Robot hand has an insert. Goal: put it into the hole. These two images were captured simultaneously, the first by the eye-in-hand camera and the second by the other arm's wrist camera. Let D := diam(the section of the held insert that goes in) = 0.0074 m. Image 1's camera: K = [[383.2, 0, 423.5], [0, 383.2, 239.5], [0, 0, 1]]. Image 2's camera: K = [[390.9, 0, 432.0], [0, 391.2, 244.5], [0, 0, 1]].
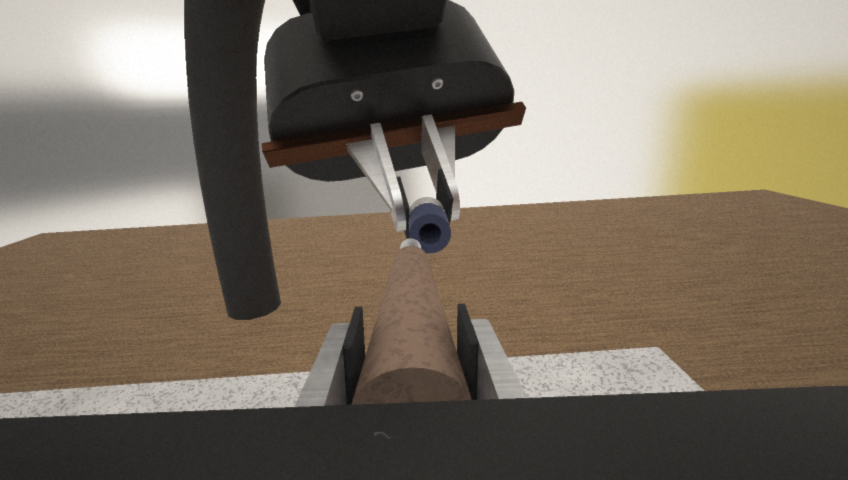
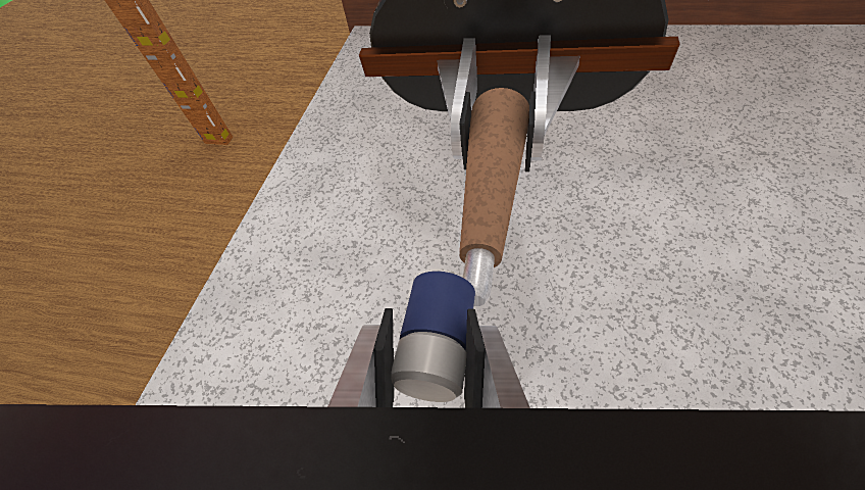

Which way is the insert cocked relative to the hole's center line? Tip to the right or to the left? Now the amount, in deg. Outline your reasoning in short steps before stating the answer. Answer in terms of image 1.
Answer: Tip at x=410, y=246
50 mm back along its center line: x=411, y=327
If it were straight, that would be at x=413, y=327
The difference has a component of 1.8 px to the left
At about 4.26 px/mm, that's 1.8 / 4.26 = 0.4 mm
Its tail end leans asin(0.4 / 50) = 0° that way
Answer: 0°
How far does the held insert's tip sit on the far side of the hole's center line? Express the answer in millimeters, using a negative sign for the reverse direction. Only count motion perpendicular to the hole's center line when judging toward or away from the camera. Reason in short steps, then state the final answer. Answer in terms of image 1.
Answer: Image 1: tip at x=410, y=246, hole at x=430, y=234
Image 2: tip at x=474, y=300, hole at x=443, y=289
Let g be the gap along the axis, d the offset away from image 1's camera, and s the offset to the right in image 1
s ≈ -7.3 mm
In image 1 it looks 3.0 mm out along the axis: 0.36 g + 0.93 d + 0.07 s = 3.0
In image 2 it looks -1.3 mm out along the axis: 0.86 g - 0.51 d - 0.06 s = -1.3
Solving: g = 0.2 mm, d = 3.7 mm
Answer: 3.7
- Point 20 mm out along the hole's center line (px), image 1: x=434, y=257
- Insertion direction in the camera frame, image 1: [-0.05, -0.37, 0.93]
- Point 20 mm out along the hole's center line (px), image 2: x=456, y=225
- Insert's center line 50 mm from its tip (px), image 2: x=493, y=164
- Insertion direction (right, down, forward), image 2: [-0.18, 0.78, -0.60]
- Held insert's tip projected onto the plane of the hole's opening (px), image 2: x=474, y=301
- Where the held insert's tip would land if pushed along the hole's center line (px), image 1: x=410, y=245
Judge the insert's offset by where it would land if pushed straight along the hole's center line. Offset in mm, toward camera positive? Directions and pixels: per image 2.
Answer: -3.2 mm
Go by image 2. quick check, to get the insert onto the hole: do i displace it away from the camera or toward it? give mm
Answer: toward the camera, 3.2 mm
